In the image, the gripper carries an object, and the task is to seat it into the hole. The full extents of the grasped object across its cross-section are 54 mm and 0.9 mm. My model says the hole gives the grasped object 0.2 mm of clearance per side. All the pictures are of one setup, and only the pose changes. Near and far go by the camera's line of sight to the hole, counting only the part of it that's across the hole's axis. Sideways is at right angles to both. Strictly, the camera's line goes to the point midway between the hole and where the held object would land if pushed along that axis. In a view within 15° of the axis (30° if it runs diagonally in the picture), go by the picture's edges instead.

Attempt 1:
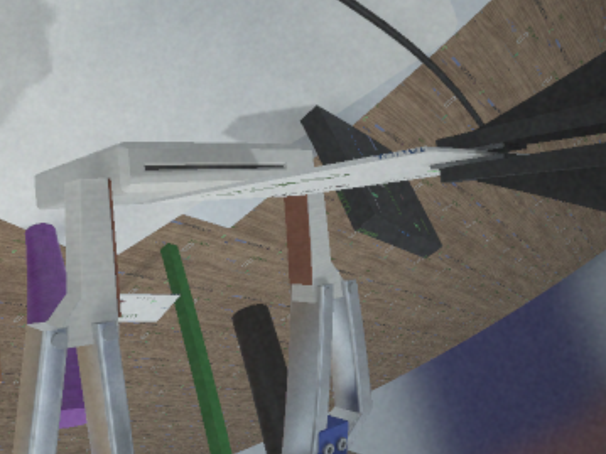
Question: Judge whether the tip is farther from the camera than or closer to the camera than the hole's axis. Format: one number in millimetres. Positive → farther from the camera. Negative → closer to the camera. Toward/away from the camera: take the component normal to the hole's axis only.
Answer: -6
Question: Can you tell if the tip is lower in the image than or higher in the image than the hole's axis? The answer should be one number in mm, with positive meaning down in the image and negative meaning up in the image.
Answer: 9
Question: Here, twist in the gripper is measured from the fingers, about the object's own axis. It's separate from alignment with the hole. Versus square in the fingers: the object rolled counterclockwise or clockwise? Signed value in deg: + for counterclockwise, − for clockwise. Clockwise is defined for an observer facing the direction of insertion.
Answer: -1
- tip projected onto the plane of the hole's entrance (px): (212, 199)
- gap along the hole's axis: 8 mm

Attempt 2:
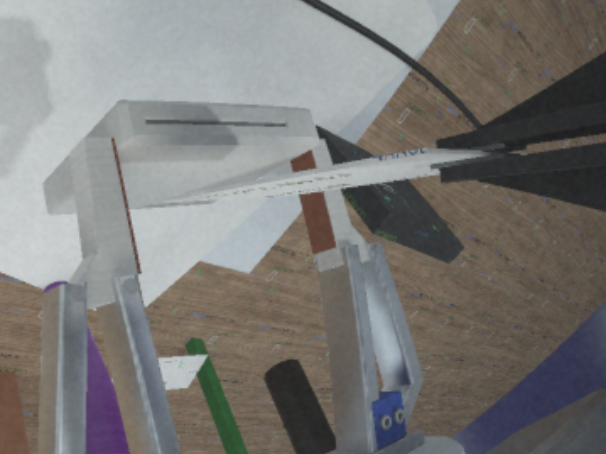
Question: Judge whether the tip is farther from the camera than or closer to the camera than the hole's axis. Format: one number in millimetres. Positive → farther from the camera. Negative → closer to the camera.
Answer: -16
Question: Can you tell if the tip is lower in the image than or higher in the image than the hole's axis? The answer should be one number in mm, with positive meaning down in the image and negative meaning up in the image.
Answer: 20
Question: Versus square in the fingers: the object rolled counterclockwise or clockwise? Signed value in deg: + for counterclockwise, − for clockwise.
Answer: 0
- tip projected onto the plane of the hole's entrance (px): (225, 199)
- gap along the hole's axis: 2 mm

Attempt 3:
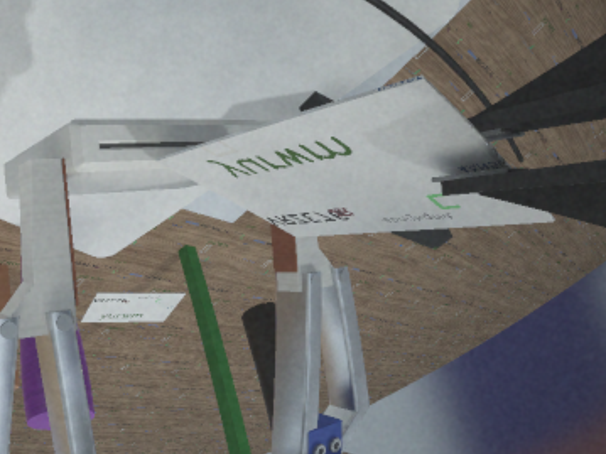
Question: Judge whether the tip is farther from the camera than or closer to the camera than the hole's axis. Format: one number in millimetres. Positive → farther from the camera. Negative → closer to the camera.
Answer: 9
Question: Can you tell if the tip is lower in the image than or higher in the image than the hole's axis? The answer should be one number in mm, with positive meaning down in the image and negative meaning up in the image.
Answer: 19
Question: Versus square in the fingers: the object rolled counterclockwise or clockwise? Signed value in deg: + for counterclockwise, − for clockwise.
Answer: -27
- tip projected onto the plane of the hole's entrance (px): (227, 200)
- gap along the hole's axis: 2 mm

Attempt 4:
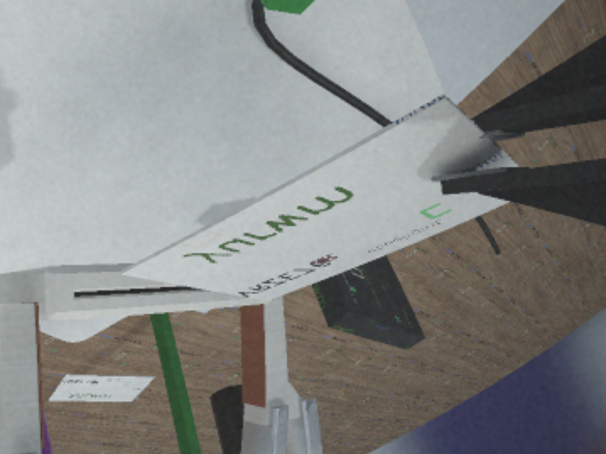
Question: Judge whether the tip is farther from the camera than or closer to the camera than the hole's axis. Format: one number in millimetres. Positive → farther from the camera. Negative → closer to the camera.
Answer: 5
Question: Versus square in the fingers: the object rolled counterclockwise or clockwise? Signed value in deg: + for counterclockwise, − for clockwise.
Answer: -16
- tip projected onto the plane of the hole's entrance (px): (178, 288)
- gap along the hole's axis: 11 mm

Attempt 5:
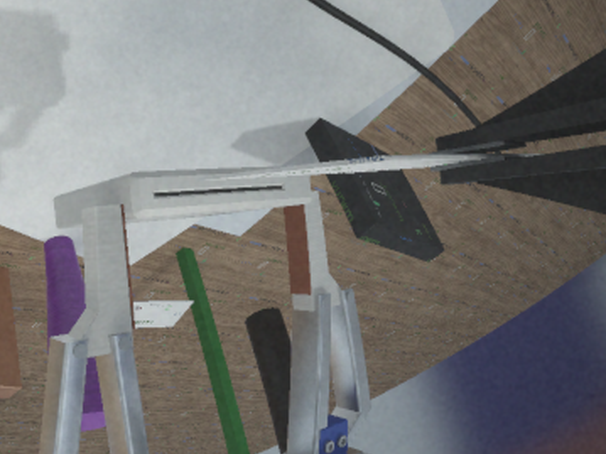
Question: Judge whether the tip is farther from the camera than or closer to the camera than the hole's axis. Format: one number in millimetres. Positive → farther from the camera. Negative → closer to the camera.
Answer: 2
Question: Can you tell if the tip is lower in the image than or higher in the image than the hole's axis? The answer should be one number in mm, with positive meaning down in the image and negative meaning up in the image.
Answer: -2
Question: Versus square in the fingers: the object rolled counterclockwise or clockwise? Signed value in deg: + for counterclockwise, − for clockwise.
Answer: -1
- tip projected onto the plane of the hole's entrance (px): (229, 184)
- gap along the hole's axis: 26 mm

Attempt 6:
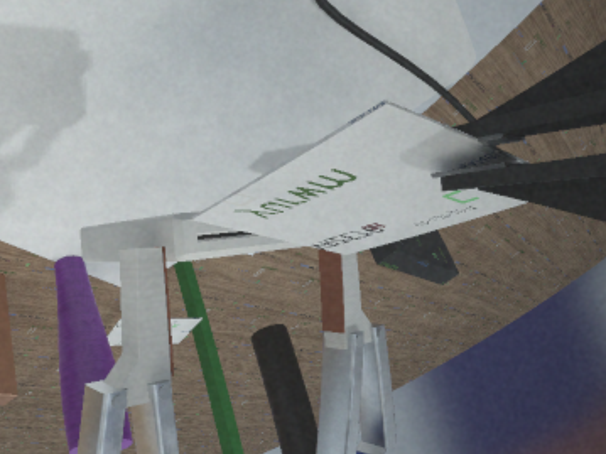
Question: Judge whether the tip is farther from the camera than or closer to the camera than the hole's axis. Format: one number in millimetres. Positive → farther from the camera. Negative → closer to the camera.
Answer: -8
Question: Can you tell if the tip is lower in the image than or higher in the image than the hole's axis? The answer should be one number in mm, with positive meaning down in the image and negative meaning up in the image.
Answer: 2
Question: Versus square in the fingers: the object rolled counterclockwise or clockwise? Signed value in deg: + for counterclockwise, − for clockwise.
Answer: -16
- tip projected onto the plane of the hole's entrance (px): (247, 238)
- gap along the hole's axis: 13 mm
